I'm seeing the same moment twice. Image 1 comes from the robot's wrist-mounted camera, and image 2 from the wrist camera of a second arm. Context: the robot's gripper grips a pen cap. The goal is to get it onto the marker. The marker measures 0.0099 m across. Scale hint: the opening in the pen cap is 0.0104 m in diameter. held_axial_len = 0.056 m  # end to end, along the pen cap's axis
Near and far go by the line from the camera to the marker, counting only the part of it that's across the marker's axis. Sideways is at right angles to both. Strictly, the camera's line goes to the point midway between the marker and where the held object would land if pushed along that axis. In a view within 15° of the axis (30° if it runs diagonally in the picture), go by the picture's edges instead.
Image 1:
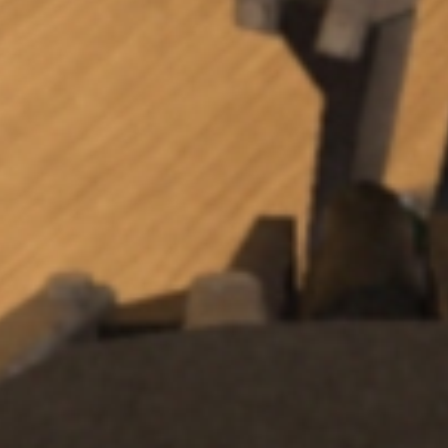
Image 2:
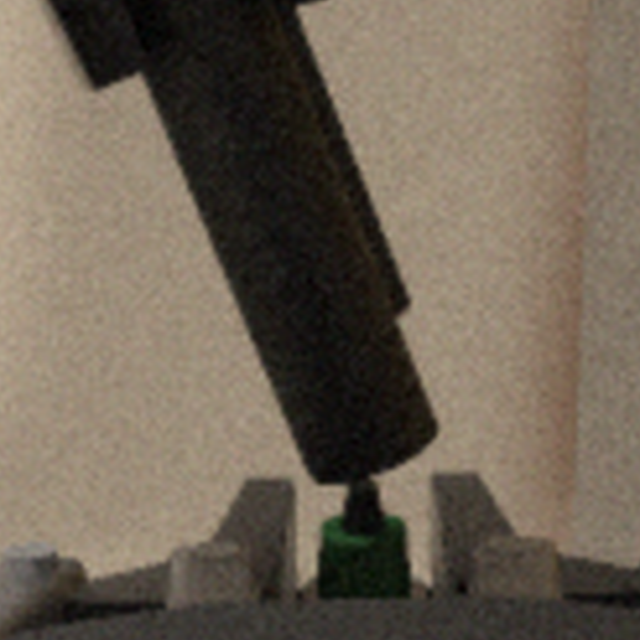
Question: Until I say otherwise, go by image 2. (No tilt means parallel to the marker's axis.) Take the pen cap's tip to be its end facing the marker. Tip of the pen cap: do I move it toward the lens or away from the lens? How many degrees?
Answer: Away from the lens, 2°

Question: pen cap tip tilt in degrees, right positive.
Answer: 20

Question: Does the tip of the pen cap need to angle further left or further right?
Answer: Further left

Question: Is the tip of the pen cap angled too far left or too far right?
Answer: Too far right

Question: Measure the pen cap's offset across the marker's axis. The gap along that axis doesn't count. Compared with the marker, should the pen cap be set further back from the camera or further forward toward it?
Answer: Further back

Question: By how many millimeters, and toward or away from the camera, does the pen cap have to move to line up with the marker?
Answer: 4.0 mm away from the camera.

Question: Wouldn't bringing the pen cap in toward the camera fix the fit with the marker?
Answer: No

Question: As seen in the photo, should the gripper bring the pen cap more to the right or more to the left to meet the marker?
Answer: It should bring it more to the left.

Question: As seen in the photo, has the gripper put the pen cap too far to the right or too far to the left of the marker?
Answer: It has put it too far to the right.
